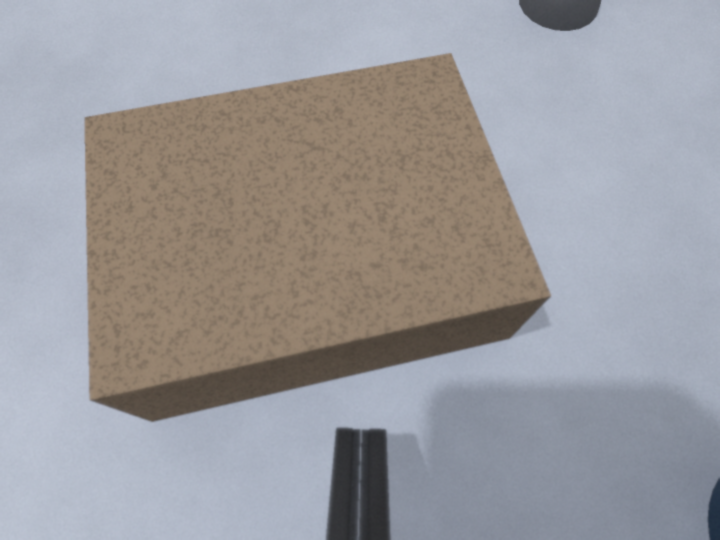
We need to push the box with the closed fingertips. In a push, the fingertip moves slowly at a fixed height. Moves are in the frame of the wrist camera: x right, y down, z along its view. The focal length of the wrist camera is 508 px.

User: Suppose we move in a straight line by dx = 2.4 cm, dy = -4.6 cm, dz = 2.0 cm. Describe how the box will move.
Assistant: It slides, and turns counterclockwise by about 25° (seen from above).

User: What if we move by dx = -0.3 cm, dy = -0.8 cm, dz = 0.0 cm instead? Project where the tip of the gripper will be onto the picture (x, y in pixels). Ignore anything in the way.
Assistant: [346, 409]

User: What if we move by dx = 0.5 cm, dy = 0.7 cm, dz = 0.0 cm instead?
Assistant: [382, 477]
